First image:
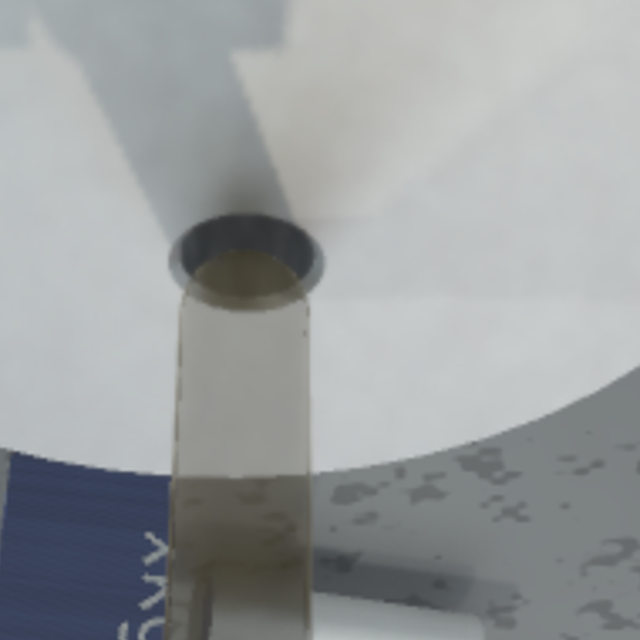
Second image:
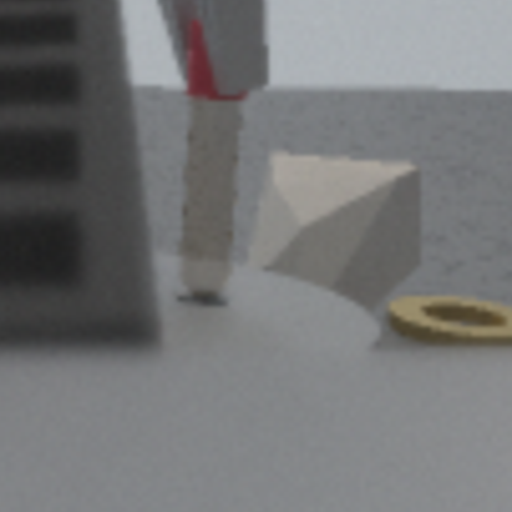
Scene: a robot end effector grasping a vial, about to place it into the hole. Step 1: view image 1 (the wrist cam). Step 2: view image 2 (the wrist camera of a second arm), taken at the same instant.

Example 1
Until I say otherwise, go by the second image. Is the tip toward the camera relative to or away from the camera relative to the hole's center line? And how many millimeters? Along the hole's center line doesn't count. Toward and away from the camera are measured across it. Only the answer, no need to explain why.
toward, 0.1 mm
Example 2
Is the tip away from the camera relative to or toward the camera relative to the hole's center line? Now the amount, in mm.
toward, 0.1 mm
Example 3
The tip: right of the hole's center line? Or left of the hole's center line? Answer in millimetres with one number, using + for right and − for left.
0.0
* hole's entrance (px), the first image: (246, 264)
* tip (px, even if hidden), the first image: (245, 265)
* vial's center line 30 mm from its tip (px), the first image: (237, 630)
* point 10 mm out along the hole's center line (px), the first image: (244, 374)
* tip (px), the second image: (202, 296)
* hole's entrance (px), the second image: (202, 297)
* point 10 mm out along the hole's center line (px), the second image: (206, 245)
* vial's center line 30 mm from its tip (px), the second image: (213, 141)
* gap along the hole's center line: 0.2 mm
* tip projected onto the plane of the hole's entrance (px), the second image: (202, 297)
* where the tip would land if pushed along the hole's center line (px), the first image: (245, 264)
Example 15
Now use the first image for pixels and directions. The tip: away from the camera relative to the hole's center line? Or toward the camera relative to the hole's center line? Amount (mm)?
0.0 mm
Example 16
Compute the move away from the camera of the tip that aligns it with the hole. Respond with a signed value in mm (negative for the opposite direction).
0.0
